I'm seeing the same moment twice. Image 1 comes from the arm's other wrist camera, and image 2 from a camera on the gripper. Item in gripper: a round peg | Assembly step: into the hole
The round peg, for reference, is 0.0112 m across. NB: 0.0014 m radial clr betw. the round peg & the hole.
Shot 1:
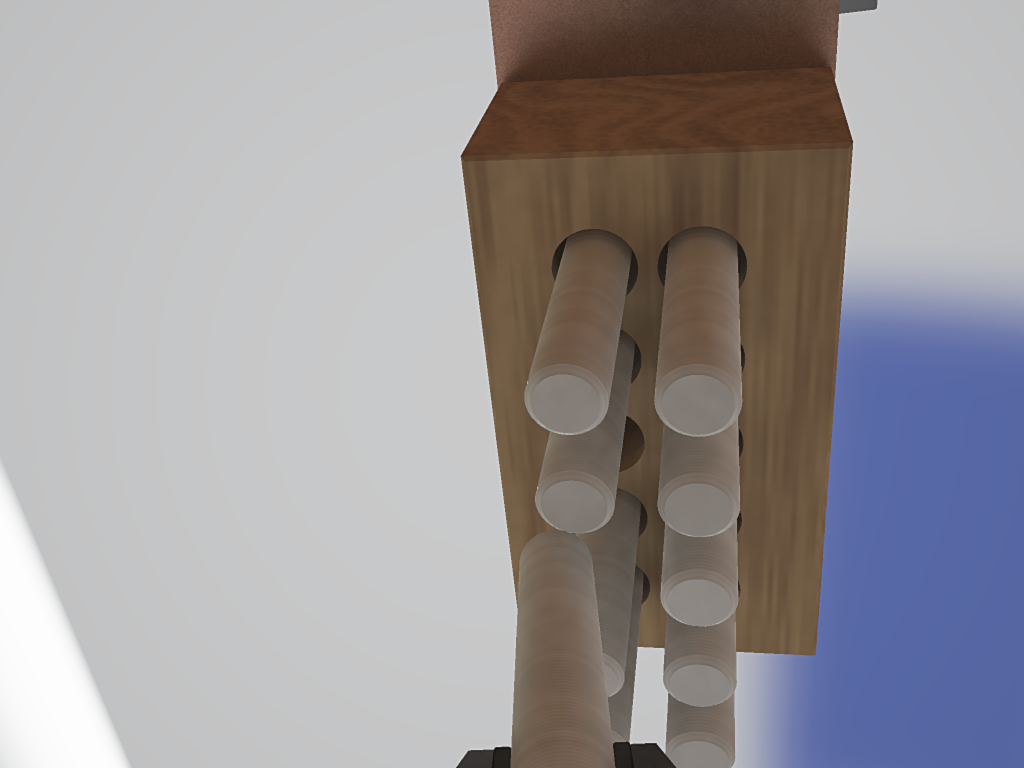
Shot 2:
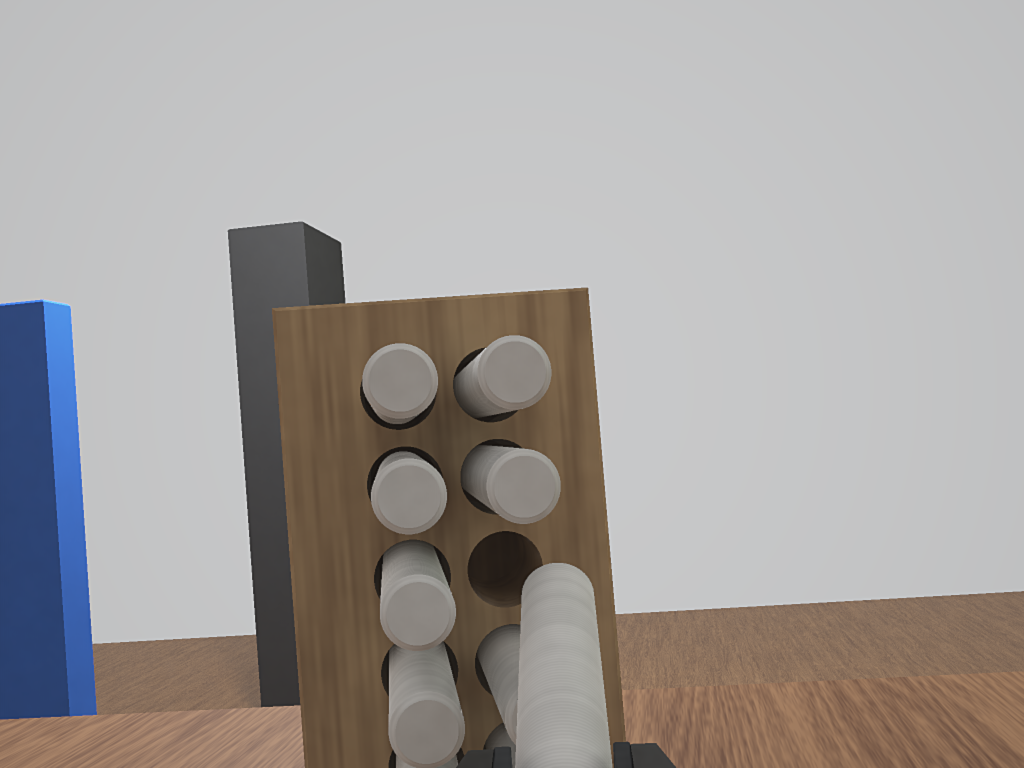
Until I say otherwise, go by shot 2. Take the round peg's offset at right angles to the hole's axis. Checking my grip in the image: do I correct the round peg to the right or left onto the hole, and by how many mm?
Left, 4.8 mm

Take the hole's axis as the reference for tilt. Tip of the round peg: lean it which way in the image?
Left

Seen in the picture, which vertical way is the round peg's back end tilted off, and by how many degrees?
Down, 17.6°

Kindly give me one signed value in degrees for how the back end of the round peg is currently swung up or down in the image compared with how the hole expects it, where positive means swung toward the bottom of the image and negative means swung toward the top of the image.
+17.6°
